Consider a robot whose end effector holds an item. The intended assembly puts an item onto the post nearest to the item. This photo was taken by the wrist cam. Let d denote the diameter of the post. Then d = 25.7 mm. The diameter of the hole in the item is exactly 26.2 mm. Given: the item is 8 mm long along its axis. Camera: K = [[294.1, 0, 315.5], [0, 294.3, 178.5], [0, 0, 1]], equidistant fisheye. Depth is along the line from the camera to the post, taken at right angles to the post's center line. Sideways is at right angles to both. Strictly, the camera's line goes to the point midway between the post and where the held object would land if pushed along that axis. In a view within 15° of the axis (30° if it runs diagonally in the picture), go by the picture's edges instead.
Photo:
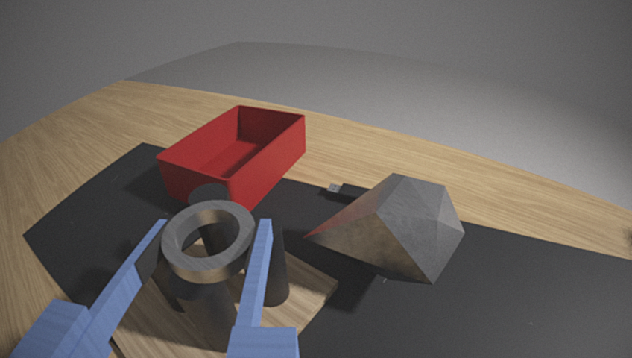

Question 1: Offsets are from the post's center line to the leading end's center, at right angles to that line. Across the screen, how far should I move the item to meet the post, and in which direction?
12.8 mm to the left
